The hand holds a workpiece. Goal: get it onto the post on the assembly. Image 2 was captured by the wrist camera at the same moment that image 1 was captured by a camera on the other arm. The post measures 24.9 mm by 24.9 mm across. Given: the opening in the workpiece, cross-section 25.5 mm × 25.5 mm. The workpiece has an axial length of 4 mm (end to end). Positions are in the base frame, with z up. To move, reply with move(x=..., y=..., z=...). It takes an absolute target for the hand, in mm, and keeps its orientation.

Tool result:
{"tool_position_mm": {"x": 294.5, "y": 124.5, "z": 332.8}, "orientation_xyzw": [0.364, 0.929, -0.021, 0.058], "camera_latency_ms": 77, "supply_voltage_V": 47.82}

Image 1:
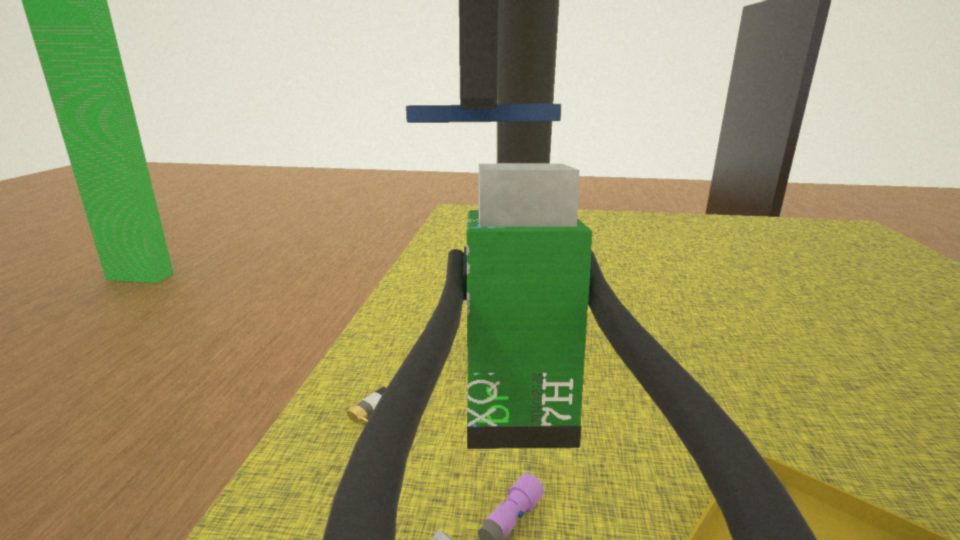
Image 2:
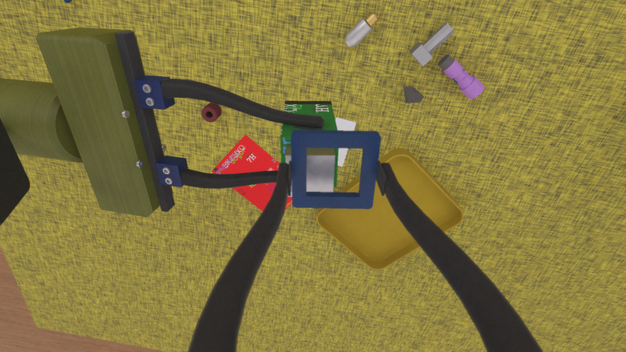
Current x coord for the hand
294.5
